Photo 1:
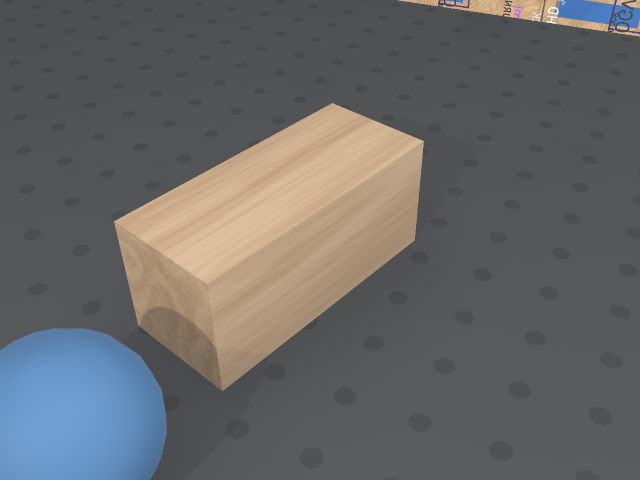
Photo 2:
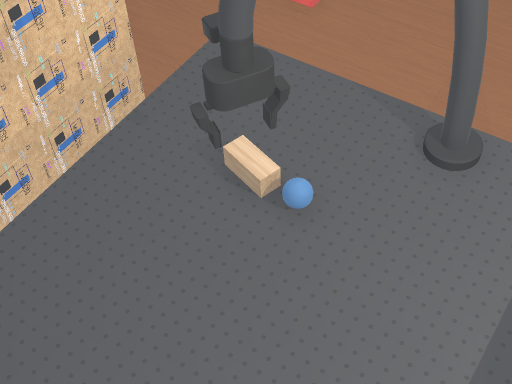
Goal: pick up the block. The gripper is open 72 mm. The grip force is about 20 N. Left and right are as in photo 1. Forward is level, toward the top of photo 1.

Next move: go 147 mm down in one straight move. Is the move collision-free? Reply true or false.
false
